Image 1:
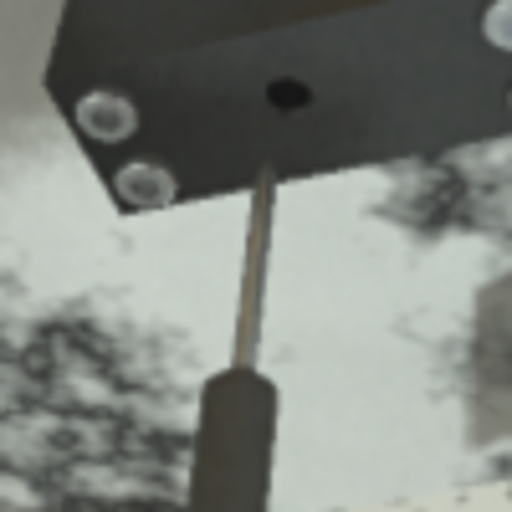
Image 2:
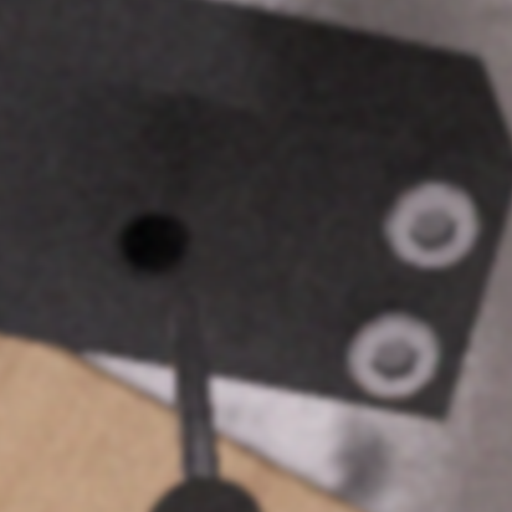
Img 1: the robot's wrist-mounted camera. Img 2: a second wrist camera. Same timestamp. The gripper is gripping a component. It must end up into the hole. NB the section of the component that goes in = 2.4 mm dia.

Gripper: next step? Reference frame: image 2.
Move the component 2 mm left. Then push it straight in.
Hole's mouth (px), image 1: [287, 97]
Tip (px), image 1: [268, 157]
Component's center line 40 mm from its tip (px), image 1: [229, 489]
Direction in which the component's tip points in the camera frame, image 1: [0.09, -0.63, 0.77]
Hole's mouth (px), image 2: [153, 246]
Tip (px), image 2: [184, 291]
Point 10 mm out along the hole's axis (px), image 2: [157, 313]
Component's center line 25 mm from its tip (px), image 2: [201, 486]
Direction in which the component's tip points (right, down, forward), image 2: [-0.09, -0.27, 0.96]
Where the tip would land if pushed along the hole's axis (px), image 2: [180, 241]
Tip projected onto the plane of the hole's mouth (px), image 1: [274, 107]
